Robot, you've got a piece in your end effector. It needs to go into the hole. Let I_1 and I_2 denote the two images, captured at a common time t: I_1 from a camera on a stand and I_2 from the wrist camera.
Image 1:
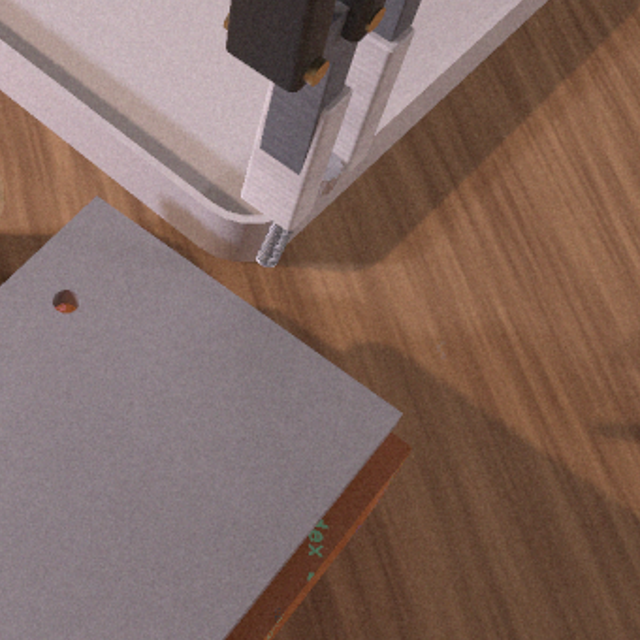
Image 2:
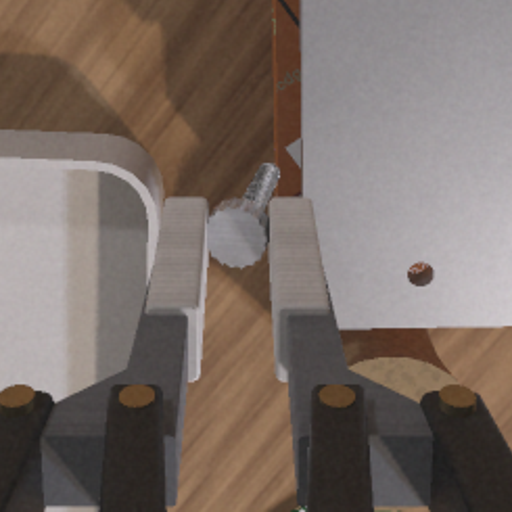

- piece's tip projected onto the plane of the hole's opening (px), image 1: (261, 277)
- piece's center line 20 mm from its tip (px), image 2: (248, 211)
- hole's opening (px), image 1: (66, 301)

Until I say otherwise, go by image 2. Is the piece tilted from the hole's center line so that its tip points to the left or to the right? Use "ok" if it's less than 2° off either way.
right

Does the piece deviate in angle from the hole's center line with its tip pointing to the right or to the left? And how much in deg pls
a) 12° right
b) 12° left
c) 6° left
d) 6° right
a
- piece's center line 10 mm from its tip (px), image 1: (280, 230)
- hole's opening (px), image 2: (420, 274)

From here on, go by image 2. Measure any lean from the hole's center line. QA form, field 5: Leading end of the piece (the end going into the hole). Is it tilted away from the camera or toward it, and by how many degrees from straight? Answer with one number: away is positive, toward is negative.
4°
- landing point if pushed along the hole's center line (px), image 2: (268, 159)

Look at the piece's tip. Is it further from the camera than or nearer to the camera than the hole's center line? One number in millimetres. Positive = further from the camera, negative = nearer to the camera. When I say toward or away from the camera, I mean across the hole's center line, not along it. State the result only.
-35

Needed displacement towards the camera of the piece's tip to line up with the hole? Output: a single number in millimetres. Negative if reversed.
-35
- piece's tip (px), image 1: (266, 259)
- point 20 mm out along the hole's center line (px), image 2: (437, 323)
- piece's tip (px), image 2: (269, 173)
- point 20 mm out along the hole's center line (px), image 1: (68, 253)

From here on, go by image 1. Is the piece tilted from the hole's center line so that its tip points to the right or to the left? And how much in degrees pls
8° left

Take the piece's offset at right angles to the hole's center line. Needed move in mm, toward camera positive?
15 mm

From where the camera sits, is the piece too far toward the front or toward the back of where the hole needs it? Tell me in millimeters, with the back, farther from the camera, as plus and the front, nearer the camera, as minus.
+15 mm
